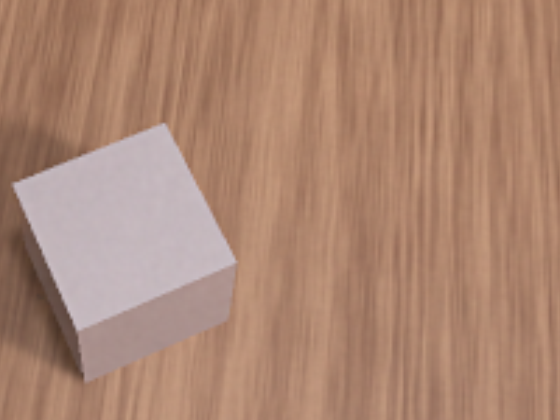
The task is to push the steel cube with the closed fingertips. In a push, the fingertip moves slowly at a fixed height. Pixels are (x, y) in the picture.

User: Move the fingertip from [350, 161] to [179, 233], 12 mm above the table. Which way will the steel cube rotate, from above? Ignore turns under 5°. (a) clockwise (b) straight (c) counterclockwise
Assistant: b
